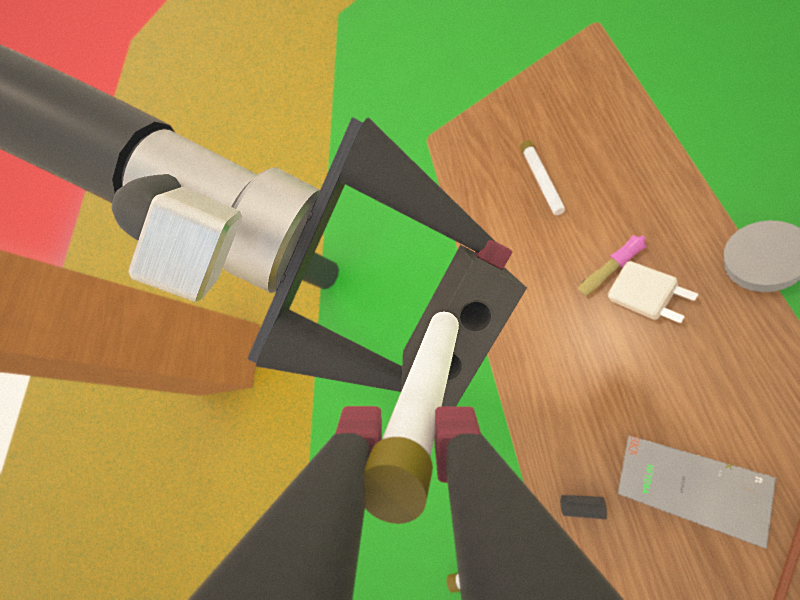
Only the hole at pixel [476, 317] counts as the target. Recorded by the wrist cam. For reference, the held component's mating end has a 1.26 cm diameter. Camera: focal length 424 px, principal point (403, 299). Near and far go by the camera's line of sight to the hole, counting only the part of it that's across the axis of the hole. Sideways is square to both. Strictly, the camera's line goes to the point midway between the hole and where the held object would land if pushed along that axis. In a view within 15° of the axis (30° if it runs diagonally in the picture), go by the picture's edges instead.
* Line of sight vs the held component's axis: 21 degrees
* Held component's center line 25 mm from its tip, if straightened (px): (449, 345)
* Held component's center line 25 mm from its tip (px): (437, 346)
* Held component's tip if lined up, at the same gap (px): (477, 320)
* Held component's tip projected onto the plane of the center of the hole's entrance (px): (444, 321)

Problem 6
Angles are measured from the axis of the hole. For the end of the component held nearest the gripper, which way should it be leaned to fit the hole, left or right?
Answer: right

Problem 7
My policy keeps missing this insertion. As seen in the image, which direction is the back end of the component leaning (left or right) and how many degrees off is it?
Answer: Left, 11 degrees
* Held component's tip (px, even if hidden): (444, 324)
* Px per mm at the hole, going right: 2.2
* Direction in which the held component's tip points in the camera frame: [0.20, -0.29, 0.94]
